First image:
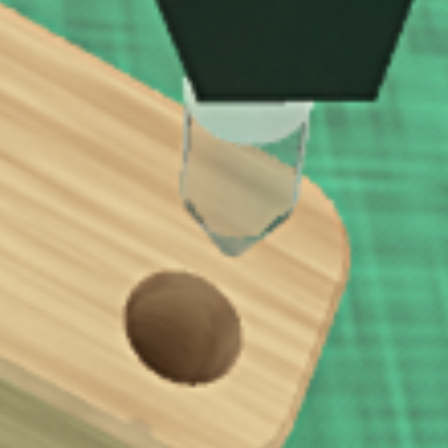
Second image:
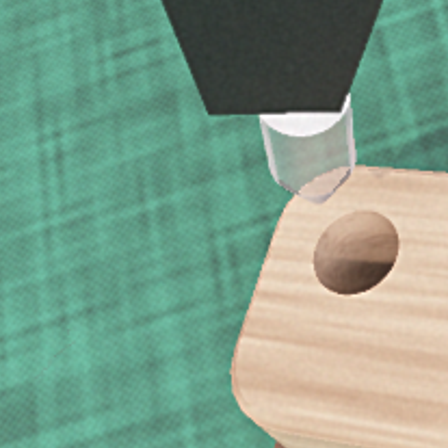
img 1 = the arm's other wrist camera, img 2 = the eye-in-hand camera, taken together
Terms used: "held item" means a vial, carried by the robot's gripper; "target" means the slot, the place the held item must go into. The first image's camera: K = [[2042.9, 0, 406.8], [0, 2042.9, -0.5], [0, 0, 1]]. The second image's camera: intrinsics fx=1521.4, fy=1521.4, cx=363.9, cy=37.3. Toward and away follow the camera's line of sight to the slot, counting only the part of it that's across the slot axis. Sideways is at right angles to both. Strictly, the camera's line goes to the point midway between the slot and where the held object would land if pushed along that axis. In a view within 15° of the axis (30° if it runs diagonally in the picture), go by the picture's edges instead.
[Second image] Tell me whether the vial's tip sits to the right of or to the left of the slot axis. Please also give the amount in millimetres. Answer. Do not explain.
right, 1.1 mm
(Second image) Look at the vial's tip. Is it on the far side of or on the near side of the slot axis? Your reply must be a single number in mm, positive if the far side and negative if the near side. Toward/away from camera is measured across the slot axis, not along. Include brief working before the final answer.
The second image: tip at (317, 195), slot at (355, 252)
The first image: tip at (233, 245), slot at (183, 327)
Let g be the gap along the axis, d the offset away from the second image's camera, and s the offset to the right in the second image
s ≈ 1.1 mm
In the second image it looks 8.8 mm out along the axis: 0.58 g + 0.82 d = 8.8
In the first image it looks 8.9 mm out along the axis: 0.57 g - 0.33 d - 0.75 s = 8.9
Solving: g = 16.5 mm, d = -0.9 mm
=> -0.9
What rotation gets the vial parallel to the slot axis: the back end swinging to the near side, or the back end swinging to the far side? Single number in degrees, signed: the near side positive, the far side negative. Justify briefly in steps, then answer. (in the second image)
Tip at (317, 195)
10 mm back along its center line: (312, 157)
If it were straight, that would be at (286, 158)
The difference has a component of 12.9 px to the near side
At about 6.15 px/mm, that's 12.9 / 6.15 = 2.1 mm
Its back end leans asin(2.1 / 10) = 12° that way, so its tip points to the far side
=> -12
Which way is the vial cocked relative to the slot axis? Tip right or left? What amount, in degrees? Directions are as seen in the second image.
left, 15°
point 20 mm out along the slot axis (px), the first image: (260, 234)
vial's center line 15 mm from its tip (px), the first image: (242, 155)
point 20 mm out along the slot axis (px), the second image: (297, 184)
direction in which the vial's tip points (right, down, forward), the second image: [0.05, 0.57, 0.82]
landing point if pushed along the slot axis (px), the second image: (365, 251)
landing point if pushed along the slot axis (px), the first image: (170, 322)
